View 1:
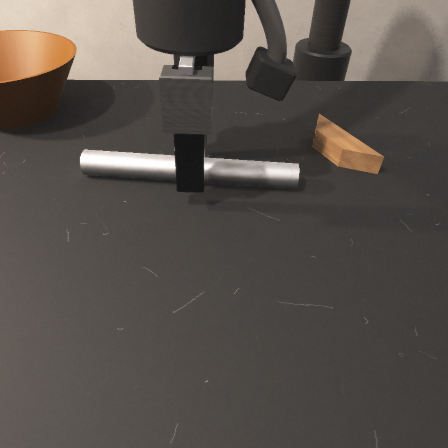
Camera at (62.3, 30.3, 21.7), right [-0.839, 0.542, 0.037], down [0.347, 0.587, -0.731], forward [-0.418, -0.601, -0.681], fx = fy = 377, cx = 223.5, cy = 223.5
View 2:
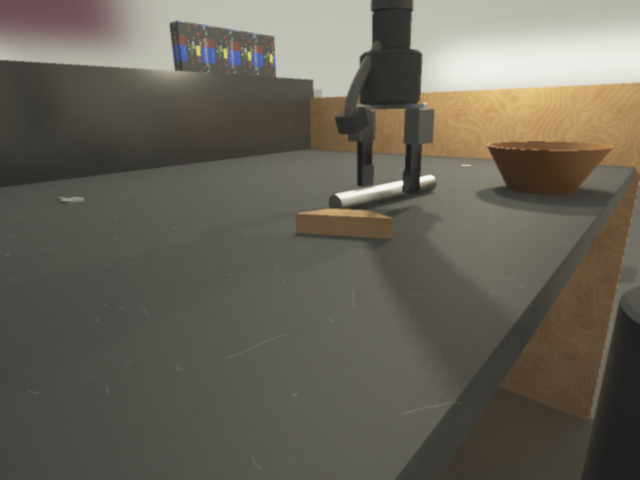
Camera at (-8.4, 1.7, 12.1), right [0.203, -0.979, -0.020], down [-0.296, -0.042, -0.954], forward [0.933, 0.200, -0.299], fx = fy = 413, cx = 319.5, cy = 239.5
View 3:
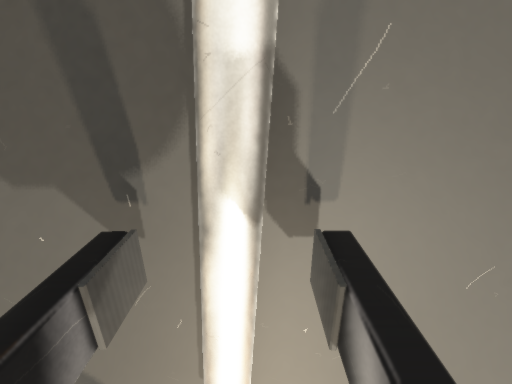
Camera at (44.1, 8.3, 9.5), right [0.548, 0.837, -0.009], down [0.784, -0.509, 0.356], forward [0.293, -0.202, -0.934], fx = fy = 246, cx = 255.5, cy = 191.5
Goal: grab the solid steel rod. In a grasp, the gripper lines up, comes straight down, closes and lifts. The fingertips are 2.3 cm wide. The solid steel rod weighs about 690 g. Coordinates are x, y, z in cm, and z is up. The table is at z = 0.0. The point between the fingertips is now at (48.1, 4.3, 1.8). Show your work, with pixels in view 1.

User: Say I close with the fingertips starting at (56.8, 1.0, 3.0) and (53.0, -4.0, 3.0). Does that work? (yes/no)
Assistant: Open fingertips: (85, 162) and (107, 126)
Their height above the table: 3.0 cm
Way in: clear.
Between the pads: nothing. They close 0.6 cm short of it.
Answer: no
